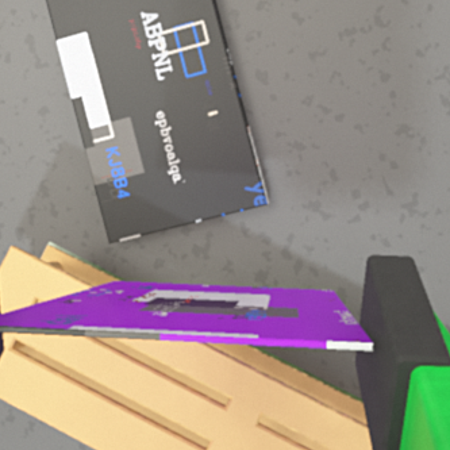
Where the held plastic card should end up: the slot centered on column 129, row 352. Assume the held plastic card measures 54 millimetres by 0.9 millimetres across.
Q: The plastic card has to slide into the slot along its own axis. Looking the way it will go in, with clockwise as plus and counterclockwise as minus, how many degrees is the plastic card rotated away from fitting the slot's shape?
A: -24°
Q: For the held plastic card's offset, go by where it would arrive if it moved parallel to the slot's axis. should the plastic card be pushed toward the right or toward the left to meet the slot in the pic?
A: toward the left
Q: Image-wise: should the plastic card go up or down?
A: Down
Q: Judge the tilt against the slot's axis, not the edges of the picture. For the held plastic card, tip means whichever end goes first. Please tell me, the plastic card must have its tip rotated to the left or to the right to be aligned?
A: To the left.
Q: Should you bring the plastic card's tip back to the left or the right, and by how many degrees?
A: The left, 2°
